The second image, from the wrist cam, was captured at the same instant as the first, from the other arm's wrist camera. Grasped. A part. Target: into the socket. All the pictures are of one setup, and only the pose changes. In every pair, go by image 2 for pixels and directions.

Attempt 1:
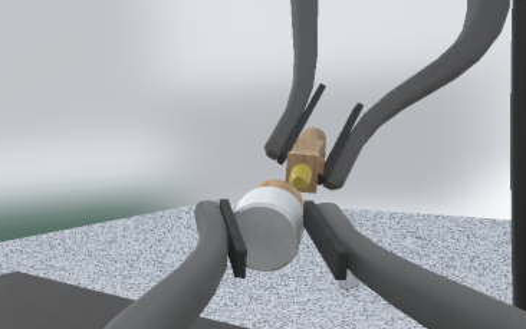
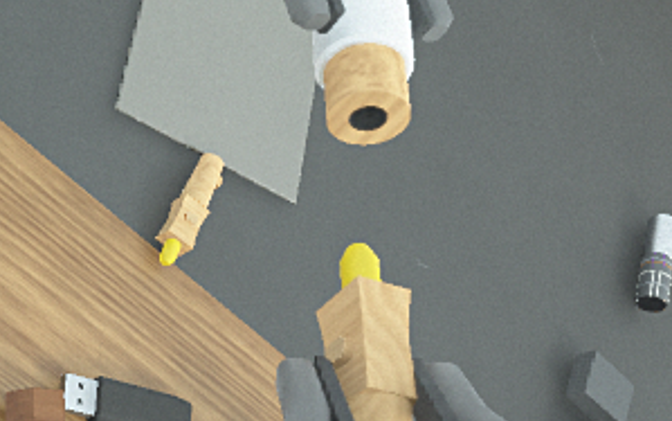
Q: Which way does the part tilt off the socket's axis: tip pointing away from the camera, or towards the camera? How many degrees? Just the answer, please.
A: 0°
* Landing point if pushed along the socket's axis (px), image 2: [348, 118]

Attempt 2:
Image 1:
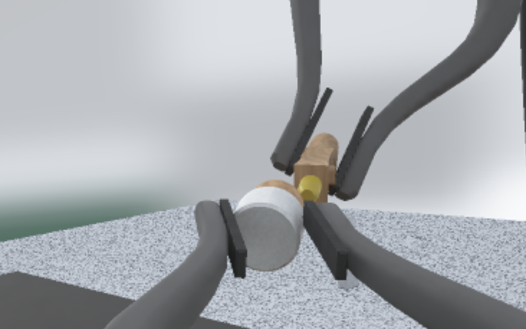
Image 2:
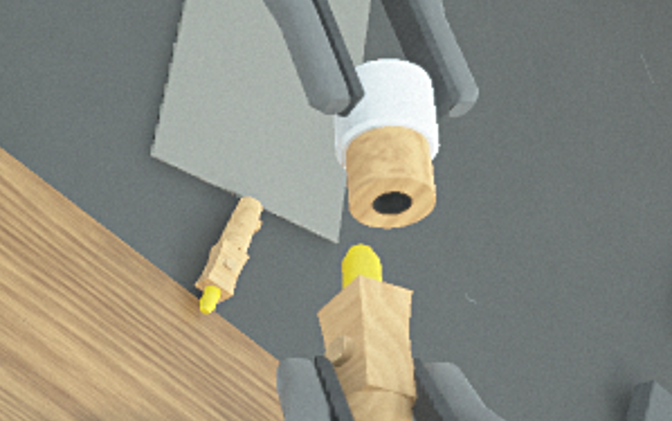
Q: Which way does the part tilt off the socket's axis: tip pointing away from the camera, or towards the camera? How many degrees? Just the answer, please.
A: 1° away
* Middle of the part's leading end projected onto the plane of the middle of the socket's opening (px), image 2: [355, 194]

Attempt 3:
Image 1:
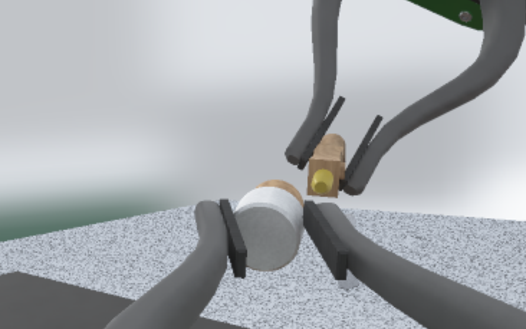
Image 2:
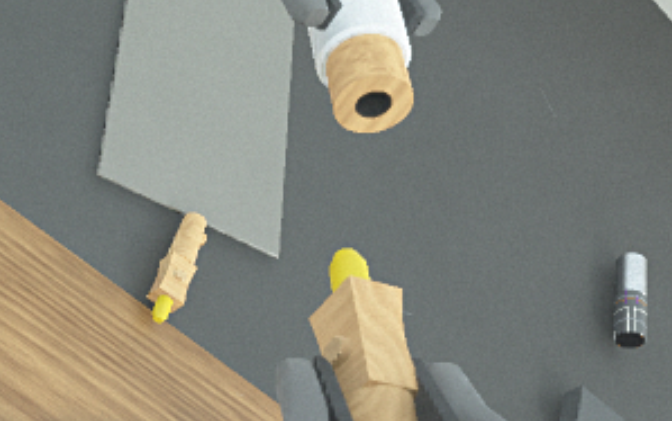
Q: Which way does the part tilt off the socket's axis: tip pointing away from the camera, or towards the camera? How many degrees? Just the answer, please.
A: 0°
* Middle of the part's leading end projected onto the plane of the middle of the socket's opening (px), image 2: [316, 108]

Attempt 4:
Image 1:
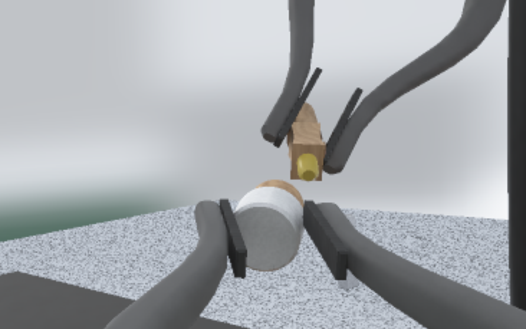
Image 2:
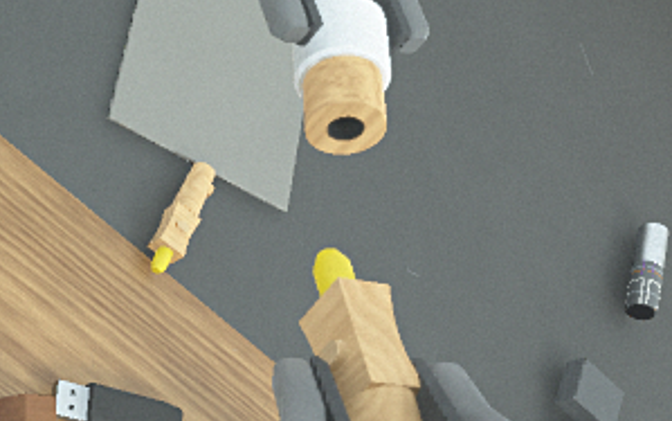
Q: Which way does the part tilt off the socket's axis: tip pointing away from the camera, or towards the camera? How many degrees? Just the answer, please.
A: 2° away
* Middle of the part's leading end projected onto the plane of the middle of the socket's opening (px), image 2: [319, 117]

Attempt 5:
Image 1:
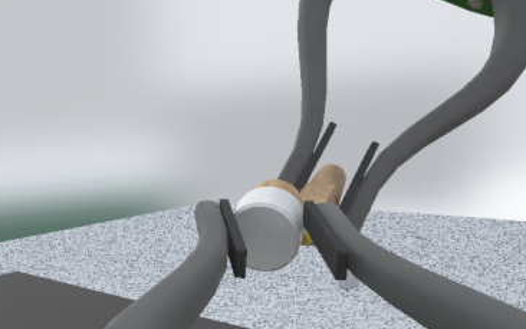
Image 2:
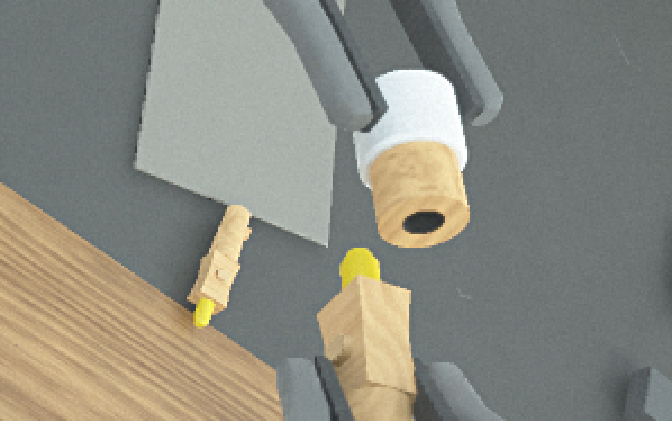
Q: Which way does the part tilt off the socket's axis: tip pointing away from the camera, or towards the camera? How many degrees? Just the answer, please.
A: 5° away
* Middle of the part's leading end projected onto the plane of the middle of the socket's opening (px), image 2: [357, 245]

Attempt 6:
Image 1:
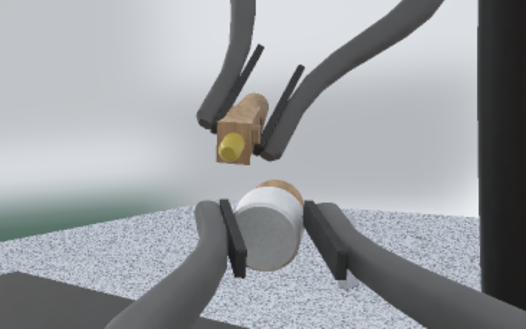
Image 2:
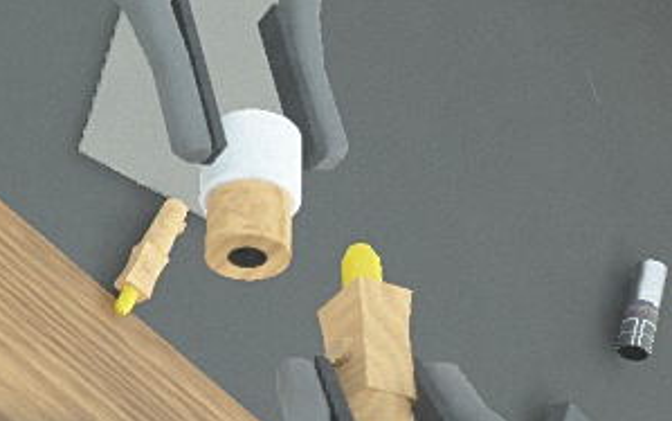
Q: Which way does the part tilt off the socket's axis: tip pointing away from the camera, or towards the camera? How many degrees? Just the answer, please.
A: 1° away
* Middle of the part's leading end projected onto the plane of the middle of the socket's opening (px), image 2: [359, 244]
